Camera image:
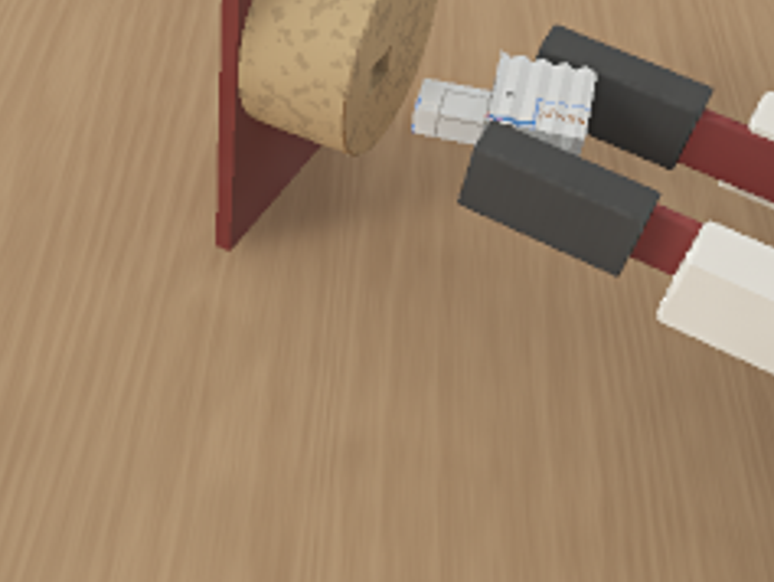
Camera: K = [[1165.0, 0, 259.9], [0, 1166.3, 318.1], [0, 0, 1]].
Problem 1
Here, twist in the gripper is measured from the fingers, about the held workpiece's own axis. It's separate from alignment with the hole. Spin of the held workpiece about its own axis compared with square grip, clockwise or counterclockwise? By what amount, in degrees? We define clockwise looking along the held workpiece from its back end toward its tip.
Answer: Can't tell exactly from this view: somewhere between 24 degrees clockwise and 9 degrees counterclockwise. I'd look again from closer, or from another side.
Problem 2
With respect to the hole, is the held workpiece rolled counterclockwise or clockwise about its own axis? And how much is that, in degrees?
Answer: Can't tell exactly from this view: somewhere between 21 degrees clockwise and 12 degrees counterclockwise. A closer look or another angle would help.
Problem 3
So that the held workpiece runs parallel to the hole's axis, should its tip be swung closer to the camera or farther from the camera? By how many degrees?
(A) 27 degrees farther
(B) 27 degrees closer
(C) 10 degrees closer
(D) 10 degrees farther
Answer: D
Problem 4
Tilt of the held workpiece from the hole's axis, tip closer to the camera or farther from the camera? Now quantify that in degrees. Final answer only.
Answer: closer, 10 degrees
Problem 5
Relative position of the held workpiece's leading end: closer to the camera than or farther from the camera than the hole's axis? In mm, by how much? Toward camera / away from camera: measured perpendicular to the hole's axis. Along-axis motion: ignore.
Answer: Unclear from this view: somewhere between 2.0 mm closer and 10.0 mm farther. A closer look or another angle would help.
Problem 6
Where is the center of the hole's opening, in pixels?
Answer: (379,71)
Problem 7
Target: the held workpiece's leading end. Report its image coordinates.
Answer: (417,105)
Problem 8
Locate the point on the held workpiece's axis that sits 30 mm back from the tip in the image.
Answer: (545,130)
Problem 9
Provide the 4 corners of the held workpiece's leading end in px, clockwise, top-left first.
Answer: (423,79), (420,102), (411,130), (414,108)
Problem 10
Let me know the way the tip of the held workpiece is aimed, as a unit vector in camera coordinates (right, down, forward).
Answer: [-0.96, -0.23, 0.17]
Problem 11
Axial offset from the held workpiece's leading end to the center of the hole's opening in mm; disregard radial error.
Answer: 10.8 mm
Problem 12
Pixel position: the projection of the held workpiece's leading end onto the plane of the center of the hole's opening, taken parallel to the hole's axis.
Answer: (376,90)
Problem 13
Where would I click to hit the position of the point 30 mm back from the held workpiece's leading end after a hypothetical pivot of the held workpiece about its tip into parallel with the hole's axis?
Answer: (538,148)
